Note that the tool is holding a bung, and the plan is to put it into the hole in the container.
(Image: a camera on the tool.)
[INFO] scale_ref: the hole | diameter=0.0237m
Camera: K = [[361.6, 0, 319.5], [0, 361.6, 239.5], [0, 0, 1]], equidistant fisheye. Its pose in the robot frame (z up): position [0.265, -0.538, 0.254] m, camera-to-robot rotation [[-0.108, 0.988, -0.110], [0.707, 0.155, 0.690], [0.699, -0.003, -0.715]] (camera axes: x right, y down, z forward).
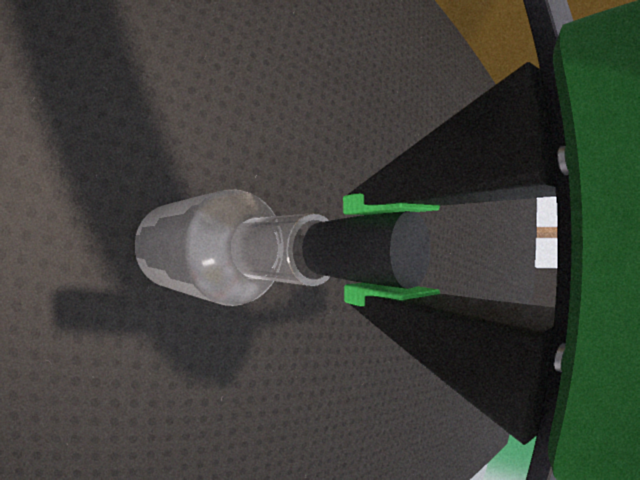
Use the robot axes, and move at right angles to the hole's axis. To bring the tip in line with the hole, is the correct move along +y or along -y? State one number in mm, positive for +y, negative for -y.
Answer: 0.8

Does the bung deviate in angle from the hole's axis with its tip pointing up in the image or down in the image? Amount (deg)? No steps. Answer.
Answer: 0°

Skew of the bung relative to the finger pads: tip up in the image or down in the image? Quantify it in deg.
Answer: 0°

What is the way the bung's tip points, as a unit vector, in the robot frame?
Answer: [0.00, 0.00, -1.00]

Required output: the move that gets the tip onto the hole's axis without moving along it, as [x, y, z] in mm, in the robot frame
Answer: [0.5, 0.8, 0.0]

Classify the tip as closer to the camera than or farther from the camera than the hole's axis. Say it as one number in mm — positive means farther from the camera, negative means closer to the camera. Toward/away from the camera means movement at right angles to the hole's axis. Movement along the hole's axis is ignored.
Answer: -0.7

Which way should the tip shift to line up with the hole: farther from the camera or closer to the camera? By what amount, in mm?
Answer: 0.7 mm farther

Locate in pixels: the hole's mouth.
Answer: (315, 249)

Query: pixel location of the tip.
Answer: (321, 248)

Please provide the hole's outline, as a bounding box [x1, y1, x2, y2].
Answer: [292, 219, 336, 279]

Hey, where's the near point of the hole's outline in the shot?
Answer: (292, 249)

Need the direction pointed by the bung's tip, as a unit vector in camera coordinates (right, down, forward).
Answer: [-0.70, 0.00, 0.72]

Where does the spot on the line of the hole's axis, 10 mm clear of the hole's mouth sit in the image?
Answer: (334, 250)

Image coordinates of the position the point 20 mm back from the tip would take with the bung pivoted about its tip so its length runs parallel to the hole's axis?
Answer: (362, 249)

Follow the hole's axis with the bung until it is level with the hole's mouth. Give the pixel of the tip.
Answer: (314, 248)
